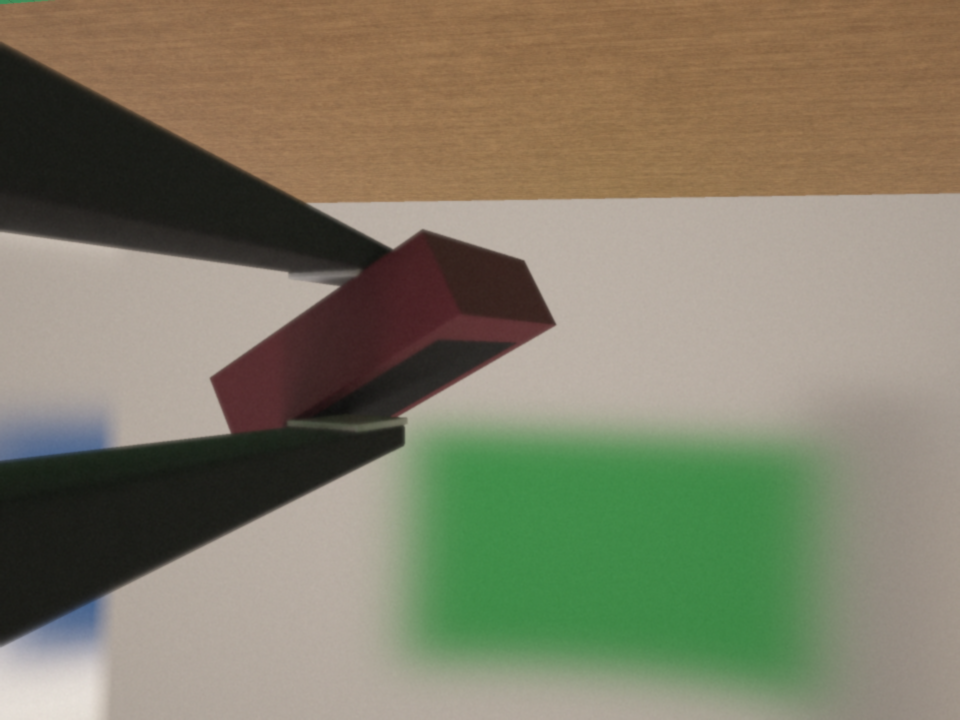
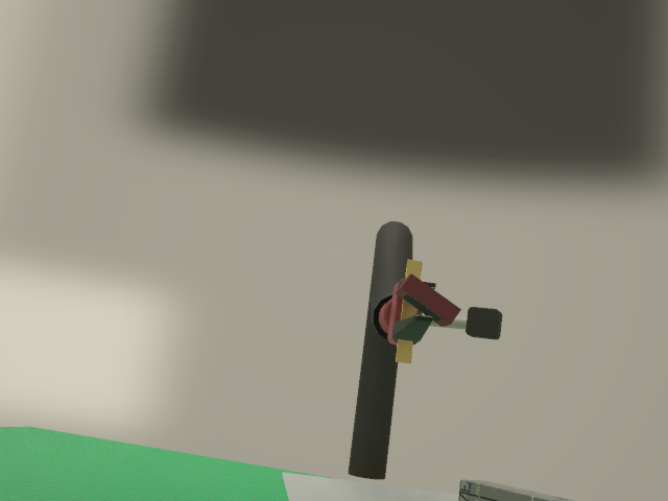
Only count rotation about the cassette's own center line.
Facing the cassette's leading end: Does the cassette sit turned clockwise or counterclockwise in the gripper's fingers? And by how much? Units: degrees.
Clockwise, 28.5°
